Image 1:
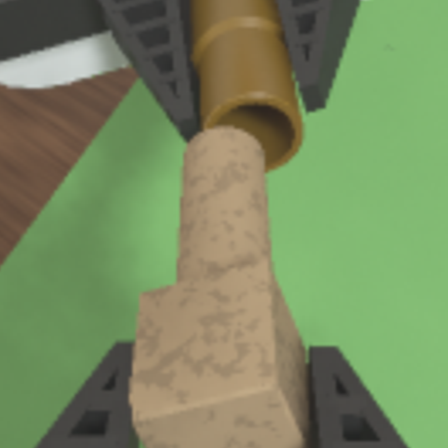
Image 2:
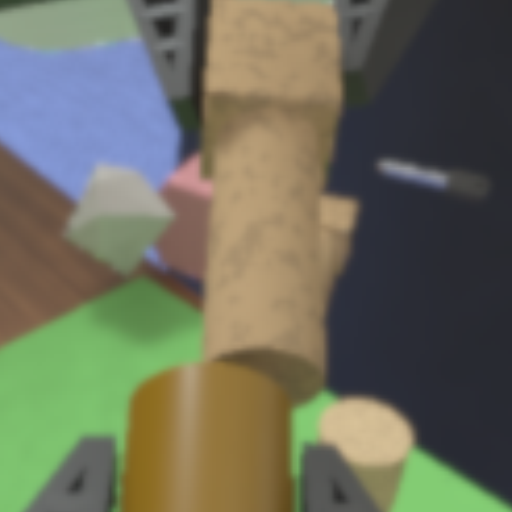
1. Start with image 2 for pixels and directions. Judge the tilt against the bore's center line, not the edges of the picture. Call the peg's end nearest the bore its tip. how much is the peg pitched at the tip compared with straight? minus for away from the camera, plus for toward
-3.9°
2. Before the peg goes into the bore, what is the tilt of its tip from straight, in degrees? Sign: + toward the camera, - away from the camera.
-3.9°
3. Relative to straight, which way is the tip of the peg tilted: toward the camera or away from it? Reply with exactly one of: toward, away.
away
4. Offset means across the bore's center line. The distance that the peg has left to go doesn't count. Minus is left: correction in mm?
-6.2 mm
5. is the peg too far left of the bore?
no
